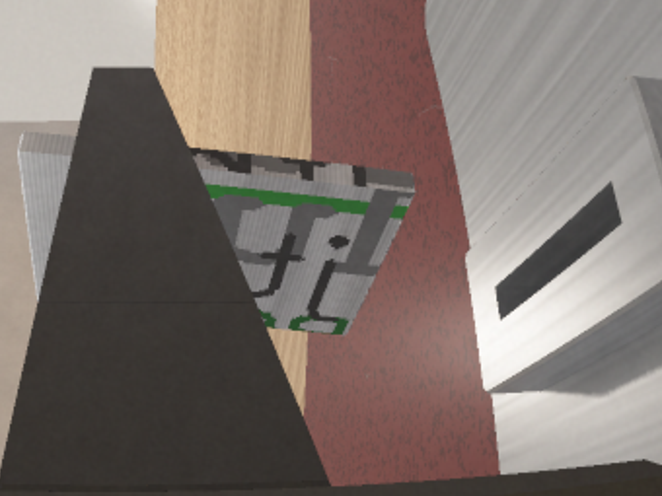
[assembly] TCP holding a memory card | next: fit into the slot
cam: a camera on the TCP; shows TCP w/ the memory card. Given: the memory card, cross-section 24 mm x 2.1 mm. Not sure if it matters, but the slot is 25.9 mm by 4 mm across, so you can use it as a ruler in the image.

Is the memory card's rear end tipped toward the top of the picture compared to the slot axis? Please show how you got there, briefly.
Leading end at (377,263)
30 mm back along its center line: (51,229)
If it were straight, that would be at (47,263)
The difference has a component of 34.9 px toward the top of the picture
At about 11.16 px/mm, that's 34.9 / 11.16 = 3.1 mm
Its rear end leans asin(3.1 / 30) = 6° that way, so its leading end points toward the bottom of the picture
Answer: Yes
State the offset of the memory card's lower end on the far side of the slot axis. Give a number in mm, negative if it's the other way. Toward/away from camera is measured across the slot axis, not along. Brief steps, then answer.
Leading end at (377,263), slot at (550,259)
Gap along the axis ≈ 18.2 mm
Pushed straight in, it lands at (549,263)
Its miss has a component of 1.5 px to the far side
Scale that way ≈ 4.92 px/mm
Offset = 1.5 / 4.92 = 0.3 mm
Answer: 0.3
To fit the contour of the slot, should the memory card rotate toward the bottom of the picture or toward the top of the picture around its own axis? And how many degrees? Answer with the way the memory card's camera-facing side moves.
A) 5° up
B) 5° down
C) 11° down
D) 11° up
C
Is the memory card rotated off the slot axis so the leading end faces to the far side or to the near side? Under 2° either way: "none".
Near side
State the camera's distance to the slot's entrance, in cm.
8.7 cm
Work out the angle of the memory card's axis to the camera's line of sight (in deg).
76
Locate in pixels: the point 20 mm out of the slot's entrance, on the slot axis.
(360,260)
